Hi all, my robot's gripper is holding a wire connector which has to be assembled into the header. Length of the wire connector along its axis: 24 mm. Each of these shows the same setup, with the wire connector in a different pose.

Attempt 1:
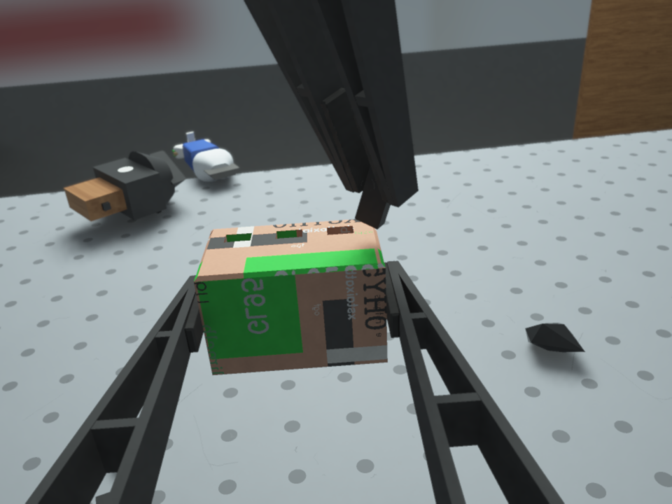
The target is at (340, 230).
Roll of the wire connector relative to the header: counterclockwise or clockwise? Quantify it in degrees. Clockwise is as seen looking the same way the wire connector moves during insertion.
clockwise, 30°
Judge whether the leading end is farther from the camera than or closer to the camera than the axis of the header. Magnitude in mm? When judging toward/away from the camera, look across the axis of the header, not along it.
closer, 6.7 mm
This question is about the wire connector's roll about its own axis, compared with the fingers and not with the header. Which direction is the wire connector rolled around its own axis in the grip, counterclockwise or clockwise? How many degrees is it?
counterclockwise, 25°
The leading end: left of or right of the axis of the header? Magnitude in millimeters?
right, 8.0 mm
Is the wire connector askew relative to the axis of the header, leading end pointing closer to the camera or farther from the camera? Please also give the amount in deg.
farther, 4°
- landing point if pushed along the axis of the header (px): (369, 239)

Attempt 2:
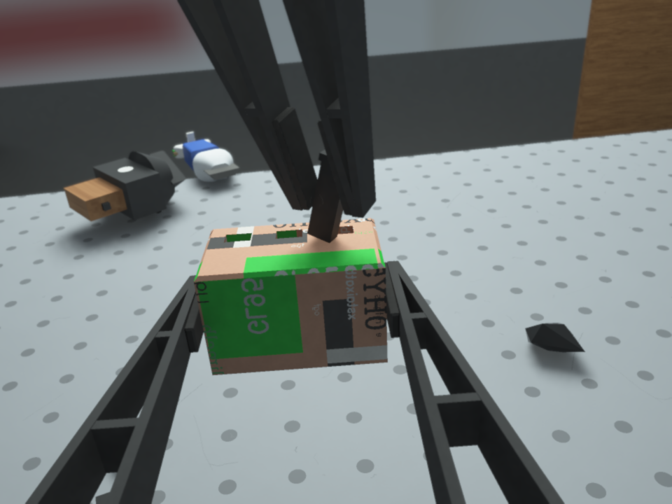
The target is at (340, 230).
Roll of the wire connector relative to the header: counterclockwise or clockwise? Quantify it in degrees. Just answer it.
clockwise, 29°
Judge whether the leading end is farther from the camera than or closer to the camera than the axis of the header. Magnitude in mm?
closer, 5.1 mm
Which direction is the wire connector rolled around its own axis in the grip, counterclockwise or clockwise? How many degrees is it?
counterclockwise, 7°
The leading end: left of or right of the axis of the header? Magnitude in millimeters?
left, 5.1 mm
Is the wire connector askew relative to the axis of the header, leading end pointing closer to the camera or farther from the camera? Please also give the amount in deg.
farther, 4°
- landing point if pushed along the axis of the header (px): (322, 239)

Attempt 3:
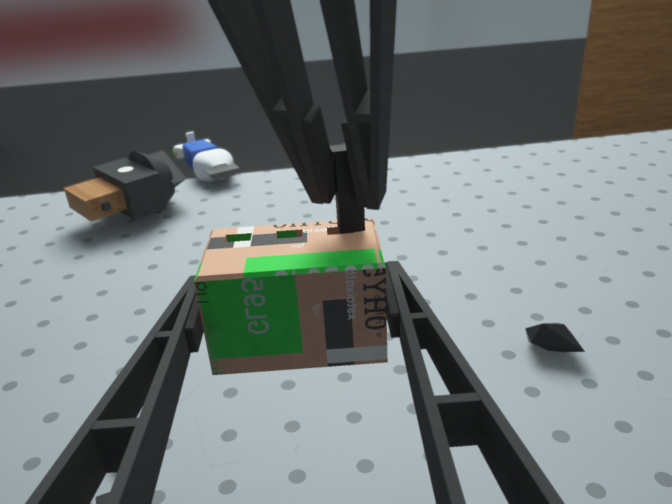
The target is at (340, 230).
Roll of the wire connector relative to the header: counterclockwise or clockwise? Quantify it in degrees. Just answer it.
counterclockwise, 7°
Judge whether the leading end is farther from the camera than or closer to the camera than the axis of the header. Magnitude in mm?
closer, 1.9 mm
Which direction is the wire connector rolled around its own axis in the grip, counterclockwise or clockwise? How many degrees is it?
counterclockwise, 32°
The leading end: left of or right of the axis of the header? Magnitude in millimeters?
right, 3.1 mm
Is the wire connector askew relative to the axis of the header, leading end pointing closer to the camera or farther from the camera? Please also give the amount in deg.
farther, 1°
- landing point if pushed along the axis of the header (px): (351, 232)

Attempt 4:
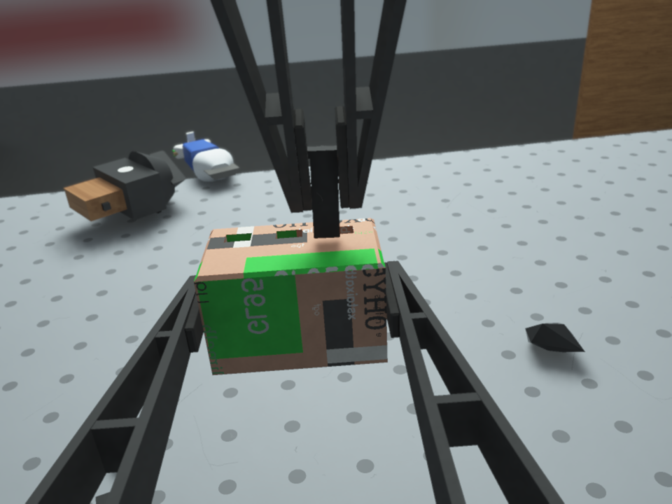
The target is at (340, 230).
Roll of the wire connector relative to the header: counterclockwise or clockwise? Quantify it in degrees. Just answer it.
0°
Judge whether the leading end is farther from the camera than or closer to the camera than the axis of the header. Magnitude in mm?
closer, 6.7 mm
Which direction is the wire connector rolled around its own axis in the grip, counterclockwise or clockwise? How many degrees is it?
0°
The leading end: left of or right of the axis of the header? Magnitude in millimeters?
left, 3.8 mm
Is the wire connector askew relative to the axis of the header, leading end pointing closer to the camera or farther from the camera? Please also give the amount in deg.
closer, 5°
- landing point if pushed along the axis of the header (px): (327, 241)

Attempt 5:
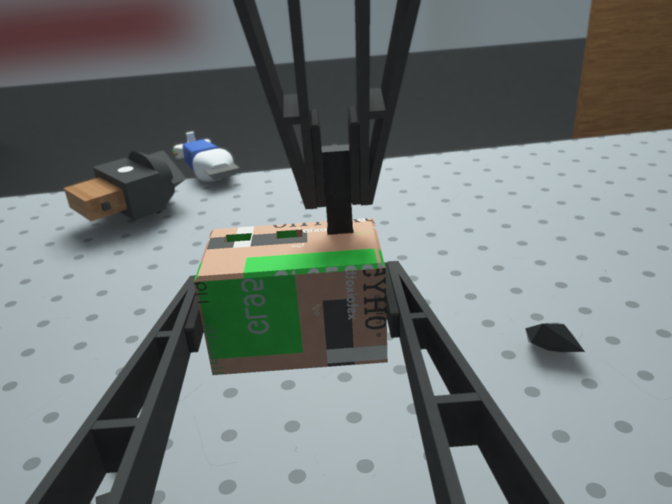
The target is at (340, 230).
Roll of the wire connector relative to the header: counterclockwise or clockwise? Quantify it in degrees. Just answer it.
0°
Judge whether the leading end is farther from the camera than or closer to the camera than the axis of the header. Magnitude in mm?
0.0 mm
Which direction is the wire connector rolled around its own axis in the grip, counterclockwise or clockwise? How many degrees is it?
0°
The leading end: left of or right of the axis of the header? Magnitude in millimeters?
0.0 mm
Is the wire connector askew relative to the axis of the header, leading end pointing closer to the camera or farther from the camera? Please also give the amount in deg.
0°
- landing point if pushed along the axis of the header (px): (340, 230)
